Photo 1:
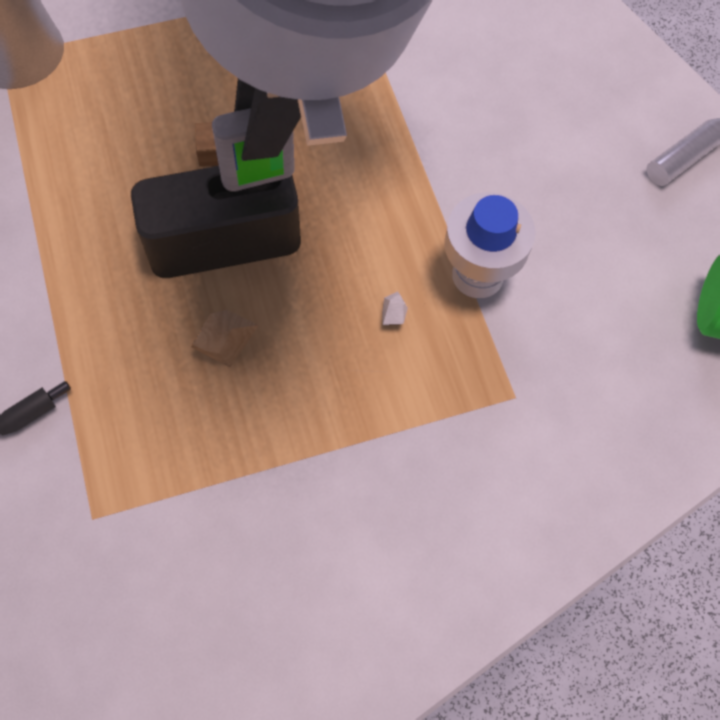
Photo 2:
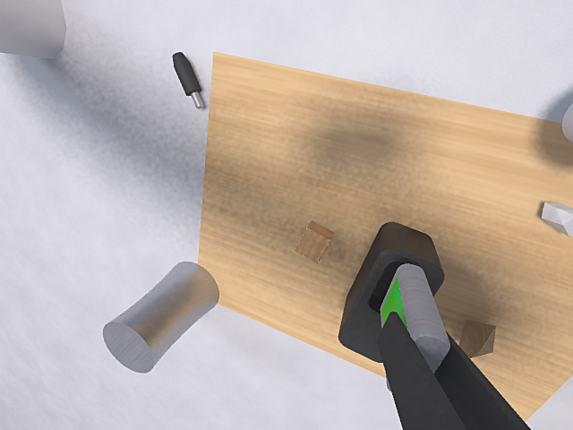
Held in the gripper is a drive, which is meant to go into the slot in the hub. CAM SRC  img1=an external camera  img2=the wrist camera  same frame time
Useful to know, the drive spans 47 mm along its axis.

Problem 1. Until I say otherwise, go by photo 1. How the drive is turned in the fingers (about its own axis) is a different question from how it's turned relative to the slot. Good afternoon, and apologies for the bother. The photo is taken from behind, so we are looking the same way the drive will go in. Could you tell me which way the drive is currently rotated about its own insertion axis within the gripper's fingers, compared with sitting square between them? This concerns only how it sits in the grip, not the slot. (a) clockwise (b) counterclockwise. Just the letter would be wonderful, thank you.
b

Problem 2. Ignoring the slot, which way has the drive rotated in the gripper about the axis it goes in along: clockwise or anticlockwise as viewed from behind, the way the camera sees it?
anticlockwise

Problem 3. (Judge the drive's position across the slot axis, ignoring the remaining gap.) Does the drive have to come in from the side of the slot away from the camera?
No

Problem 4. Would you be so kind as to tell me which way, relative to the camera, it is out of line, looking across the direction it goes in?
Toward the camera

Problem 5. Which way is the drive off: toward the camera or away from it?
Toward the camera, 2.3 mm.

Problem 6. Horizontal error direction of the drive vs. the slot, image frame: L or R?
R

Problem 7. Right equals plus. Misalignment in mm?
7.3 mm

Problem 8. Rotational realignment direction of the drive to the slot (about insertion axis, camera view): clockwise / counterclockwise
clockwise

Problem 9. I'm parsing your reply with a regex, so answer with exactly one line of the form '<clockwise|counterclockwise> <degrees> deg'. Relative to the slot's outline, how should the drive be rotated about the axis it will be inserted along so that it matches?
clockwise 4.7 deg

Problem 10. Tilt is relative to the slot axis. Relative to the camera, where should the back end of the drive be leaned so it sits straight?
Away from the camera

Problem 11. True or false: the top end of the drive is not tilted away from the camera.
True

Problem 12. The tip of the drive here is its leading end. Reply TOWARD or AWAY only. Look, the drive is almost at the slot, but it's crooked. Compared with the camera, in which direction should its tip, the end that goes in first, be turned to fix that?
TOWARD
